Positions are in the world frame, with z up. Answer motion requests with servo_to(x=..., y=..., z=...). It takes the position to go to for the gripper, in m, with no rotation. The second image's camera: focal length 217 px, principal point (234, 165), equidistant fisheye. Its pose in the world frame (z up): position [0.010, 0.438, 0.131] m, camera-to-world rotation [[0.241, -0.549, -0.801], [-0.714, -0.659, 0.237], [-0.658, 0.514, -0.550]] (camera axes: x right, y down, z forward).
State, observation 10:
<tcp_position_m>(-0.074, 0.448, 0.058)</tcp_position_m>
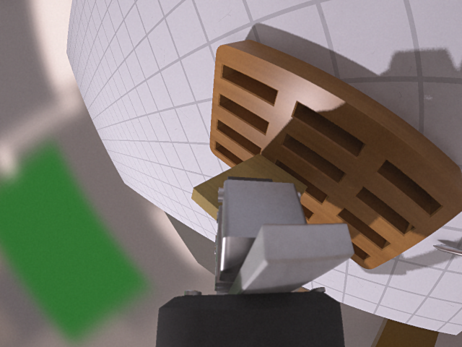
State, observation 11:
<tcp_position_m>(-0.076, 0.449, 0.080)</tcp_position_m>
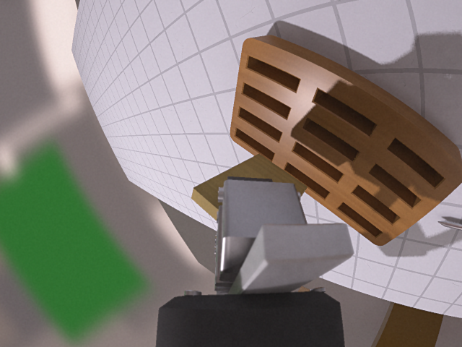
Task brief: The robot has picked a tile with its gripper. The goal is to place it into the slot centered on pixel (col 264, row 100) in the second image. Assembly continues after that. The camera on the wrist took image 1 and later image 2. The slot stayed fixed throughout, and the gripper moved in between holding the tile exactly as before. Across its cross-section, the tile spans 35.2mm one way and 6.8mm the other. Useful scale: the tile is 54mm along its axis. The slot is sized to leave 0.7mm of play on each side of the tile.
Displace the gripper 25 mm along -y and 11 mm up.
servo_to(x=-0.076, y=0.424, z=0.091)
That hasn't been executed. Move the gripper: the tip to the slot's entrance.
servo_to(x=-0.059, y=0.488, z=0.056)
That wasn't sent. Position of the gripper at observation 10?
(-0.074, 0.448, 0.058)
